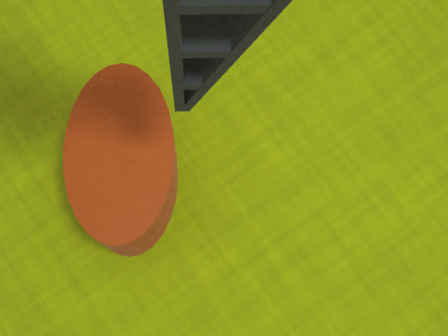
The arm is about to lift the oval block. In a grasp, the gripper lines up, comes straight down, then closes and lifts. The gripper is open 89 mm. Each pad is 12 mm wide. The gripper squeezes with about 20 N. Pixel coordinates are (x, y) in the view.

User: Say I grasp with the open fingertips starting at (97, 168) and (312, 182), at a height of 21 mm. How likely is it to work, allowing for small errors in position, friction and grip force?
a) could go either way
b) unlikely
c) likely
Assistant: b
